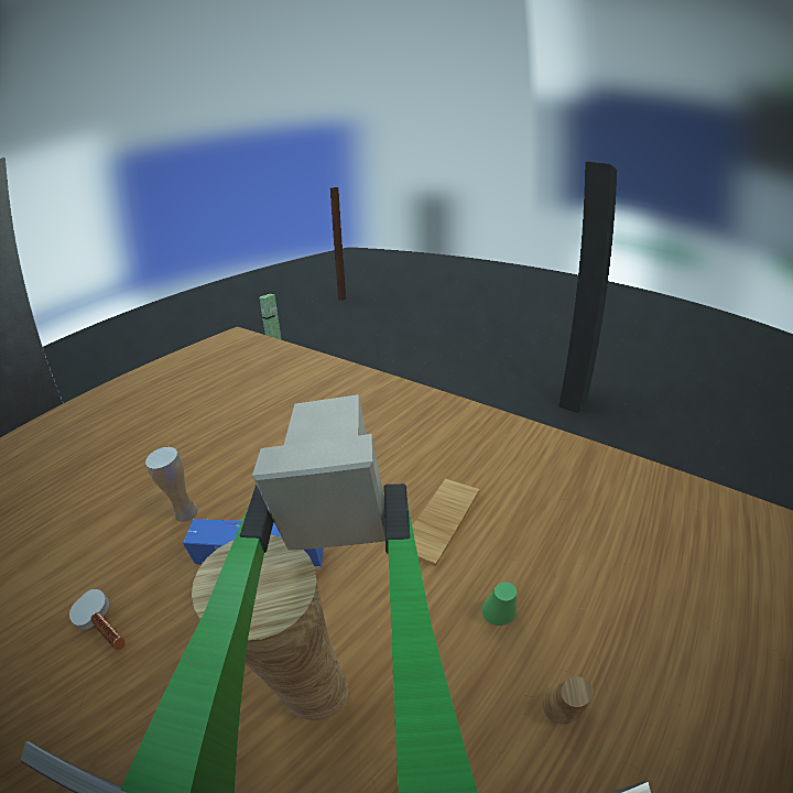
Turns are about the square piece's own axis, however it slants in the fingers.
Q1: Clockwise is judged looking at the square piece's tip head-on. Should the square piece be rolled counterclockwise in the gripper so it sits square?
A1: Yes

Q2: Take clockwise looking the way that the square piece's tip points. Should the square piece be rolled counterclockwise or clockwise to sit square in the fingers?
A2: Clockwise

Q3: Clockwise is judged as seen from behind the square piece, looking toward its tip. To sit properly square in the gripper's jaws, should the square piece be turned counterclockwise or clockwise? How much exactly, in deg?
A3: Clockwise, 7 deg

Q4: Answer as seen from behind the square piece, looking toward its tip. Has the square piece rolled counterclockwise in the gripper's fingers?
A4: Yes
